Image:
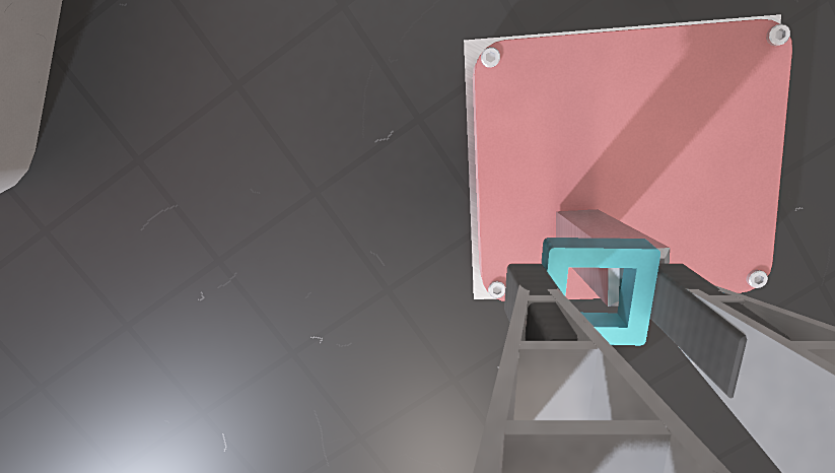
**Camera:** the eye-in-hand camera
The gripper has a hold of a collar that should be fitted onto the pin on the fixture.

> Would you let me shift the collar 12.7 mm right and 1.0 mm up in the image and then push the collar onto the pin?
No. Swing the collar's rear end 7° up in the image, pivoting on its leading end. Roll it 4° counterclockwise, as seen from its rear end. Then make that move, and slide it straight on.
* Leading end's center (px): (589, 284)
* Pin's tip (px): (641, 279)
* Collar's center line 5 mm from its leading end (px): (595, 293)
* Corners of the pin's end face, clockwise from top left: (619, 260), (664, 258), (662, 299), (618, 301)
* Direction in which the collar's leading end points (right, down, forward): [0.06, -0.33, 0.94]
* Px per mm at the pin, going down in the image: 4.0
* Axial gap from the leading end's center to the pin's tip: 1.6 mm
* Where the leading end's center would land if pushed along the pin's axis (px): (587, 282)
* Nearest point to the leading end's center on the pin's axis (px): (644, 281)
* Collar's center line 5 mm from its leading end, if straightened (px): (595, 291)
